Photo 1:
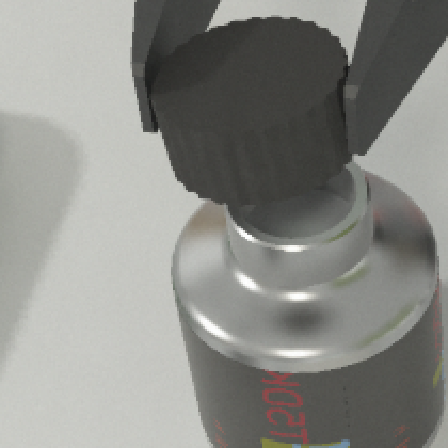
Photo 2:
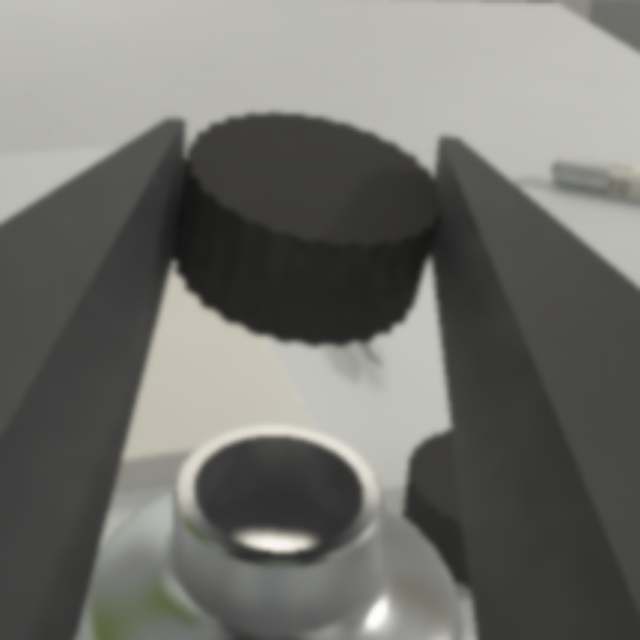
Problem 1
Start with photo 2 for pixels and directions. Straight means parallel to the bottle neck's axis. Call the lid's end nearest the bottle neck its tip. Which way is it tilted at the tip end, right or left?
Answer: left
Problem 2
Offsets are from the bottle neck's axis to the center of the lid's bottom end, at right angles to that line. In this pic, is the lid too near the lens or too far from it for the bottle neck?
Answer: Too far
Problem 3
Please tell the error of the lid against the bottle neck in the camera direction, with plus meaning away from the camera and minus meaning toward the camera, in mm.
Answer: +14.5 mm
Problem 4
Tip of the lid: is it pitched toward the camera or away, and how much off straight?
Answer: Away, 7°
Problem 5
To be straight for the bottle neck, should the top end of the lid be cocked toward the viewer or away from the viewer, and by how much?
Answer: Away from the viewer, 7°
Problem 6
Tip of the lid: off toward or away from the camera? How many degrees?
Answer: Away, 7°
